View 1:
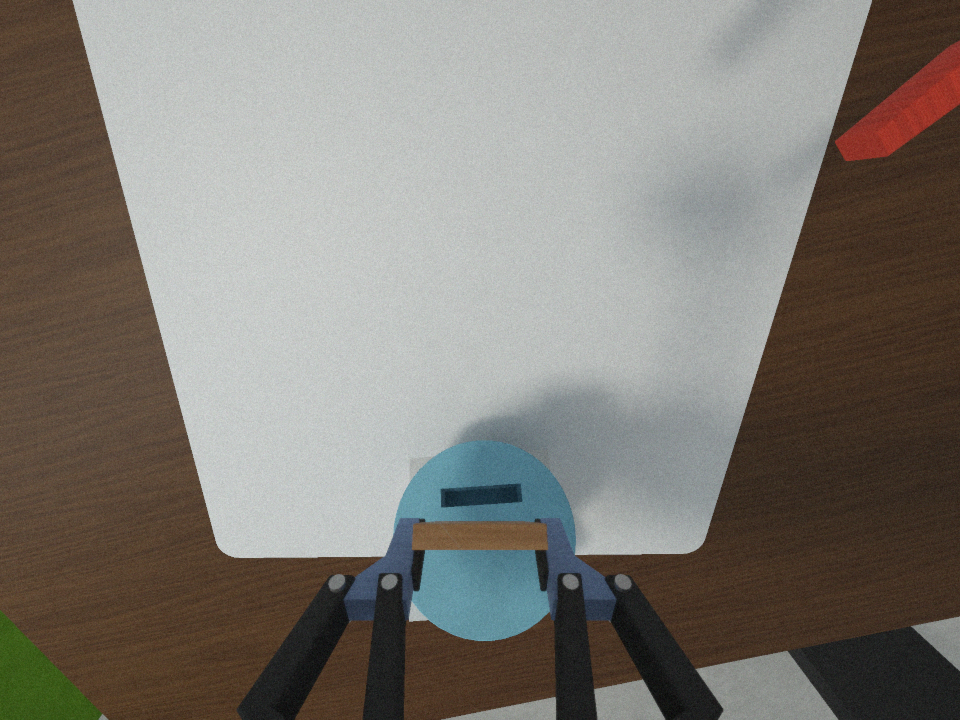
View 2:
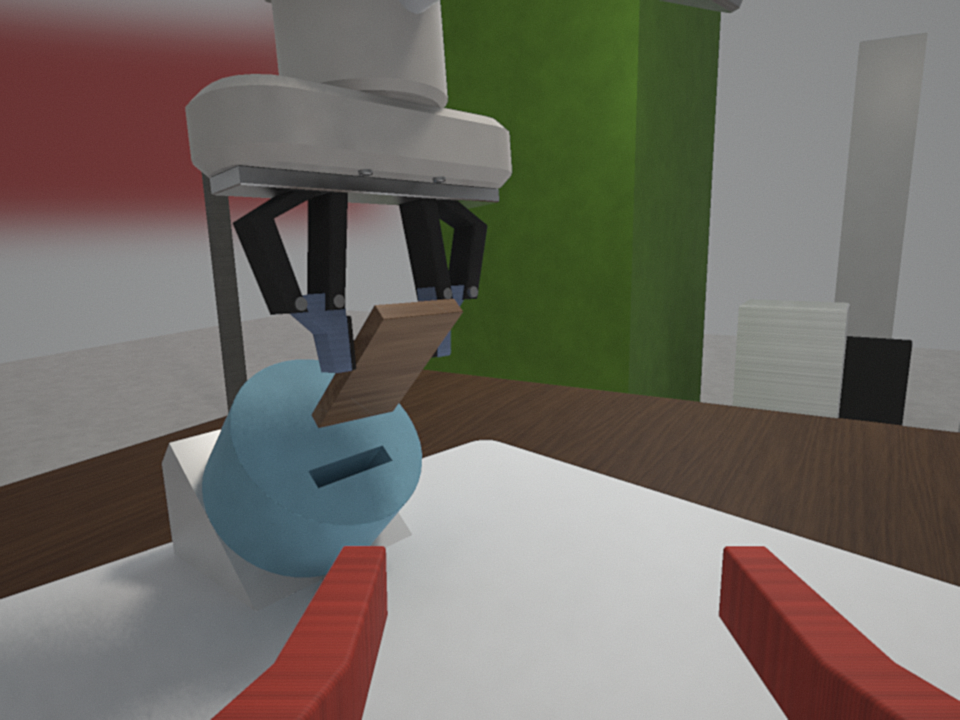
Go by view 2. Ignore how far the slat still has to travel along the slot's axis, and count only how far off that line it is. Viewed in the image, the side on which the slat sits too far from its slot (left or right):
Left

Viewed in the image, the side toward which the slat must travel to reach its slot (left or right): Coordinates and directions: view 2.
Right

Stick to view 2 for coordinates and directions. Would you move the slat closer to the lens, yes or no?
Yes

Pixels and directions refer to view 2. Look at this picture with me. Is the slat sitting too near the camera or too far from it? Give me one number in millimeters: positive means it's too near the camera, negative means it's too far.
-9 mm

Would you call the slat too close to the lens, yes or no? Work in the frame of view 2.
No

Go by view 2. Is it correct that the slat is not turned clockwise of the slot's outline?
No

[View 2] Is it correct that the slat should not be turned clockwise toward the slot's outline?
Yes
